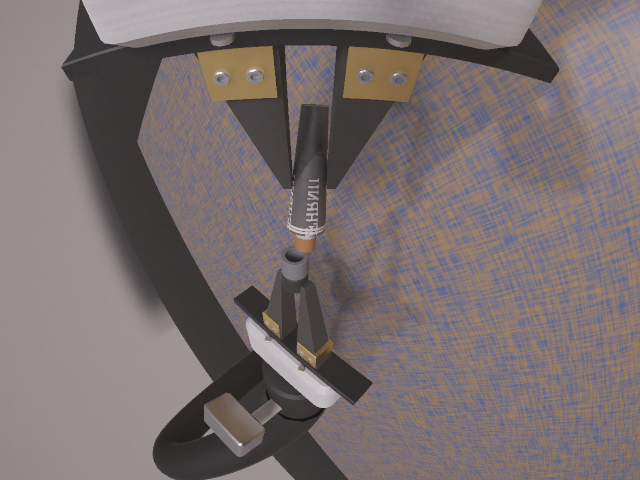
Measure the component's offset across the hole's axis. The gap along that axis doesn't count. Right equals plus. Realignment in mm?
-5 mm
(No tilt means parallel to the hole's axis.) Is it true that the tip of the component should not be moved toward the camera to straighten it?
Yes
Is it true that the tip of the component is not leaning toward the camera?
No
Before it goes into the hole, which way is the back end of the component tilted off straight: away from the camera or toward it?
The back end is tilted 13° away from the camera.
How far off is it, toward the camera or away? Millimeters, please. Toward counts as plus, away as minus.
+9 mm
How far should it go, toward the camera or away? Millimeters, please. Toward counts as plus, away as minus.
-9 mm
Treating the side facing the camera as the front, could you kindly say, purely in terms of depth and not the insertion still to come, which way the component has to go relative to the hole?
Toward the back
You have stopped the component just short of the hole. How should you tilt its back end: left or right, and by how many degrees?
Left, 2°
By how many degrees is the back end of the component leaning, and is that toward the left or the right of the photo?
2°, toward the right.
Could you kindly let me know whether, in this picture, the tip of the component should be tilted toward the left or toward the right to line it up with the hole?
The tip should be tilted toward the right.
